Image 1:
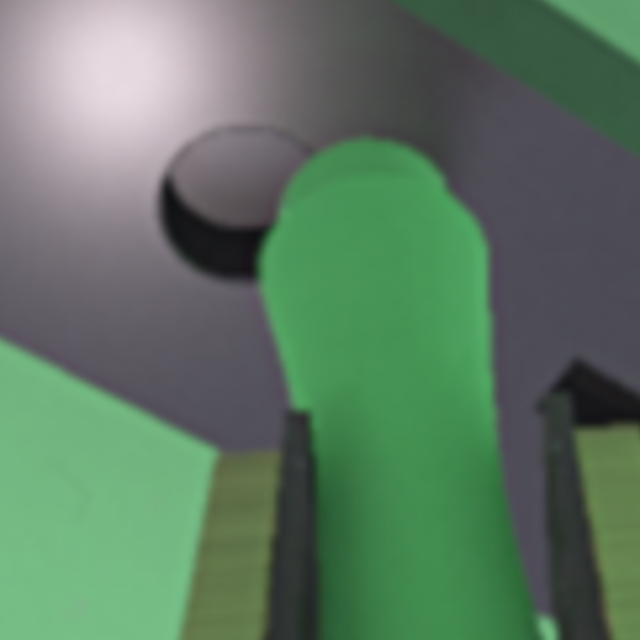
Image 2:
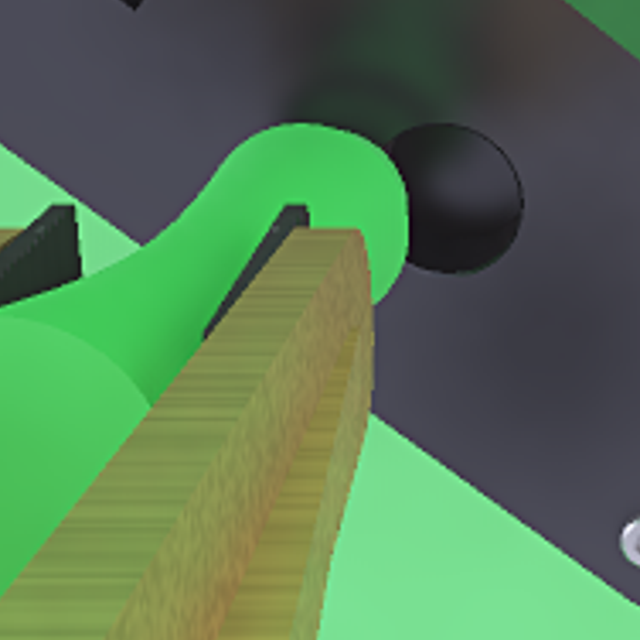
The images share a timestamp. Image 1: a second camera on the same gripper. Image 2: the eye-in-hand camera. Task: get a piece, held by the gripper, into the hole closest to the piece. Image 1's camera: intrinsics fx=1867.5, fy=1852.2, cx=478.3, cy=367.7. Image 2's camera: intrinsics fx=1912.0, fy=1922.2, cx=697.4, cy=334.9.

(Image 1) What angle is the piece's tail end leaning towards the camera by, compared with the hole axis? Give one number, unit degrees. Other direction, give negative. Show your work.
If it were straight, the piece would be seen about 25° from end-on
It's seen about 30° from end-on
Its tail end leans 30 - 25 = 5° farther from the camera, so its leading end points closer to the camera
So: -5
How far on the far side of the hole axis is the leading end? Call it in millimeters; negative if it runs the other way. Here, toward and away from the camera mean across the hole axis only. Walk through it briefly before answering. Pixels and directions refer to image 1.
Image 1: leading end at (364, 202), hole at (246, 208)
Image 2: leading end at (337, 200), hole at (443, 201)
Let g be the gap along the axis, d the offset away from image 1's camera, and s the offset to the right in image 1
s ≈ 7.9 mm
In image 1 it looks -0.5 mm out along the axis: 0.42 g + 0.91 d - 0.07 s = -0.5
In image 2 it looks 3.8 mm out along the axis: 0.32 g - 0.84 d + 0.43 s = 3.8
Solving: g = 0.6 mm, d = -0.2 mm
So: -0.2
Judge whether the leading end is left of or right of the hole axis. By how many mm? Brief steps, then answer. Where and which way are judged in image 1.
Leading end at (364, 202), hole at (246, 208)
Gap along the axis ≈ 0.6 mm
Pushed straight in, it lands at (363, 199)
Its miss has a component of 117.4 px right
Scale that way ≈ 14.94 px/mm
Offset = 117.4 / 14.94 = 7.9 mm
So: right, 7.9 mm
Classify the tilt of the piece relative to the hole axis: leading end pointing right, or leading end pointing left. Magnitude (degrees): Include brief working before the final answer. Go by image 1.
Leading end at (364, 202)
30 mm back along its center line: (405, 474)
If it were straight, that would be at (392, 436)
The difference has a component of 12.0 px right
At about 18.66 px/mm, that's 12.0 / 18.66 = 0.6 mm
Its tail end leans asin(0.6 / 30) = 1° that way, so its leading end points left
So: left, 1°
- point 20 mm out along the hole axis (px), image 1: (245, 352)
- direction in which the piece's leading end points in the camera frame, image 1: [-0.12, -0.57, 0.82]
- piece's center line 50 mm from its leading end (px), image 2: (105, 397)
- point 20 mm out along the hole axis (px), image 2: (395, 287)
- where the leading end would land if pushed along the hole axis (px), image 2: (338, 198)
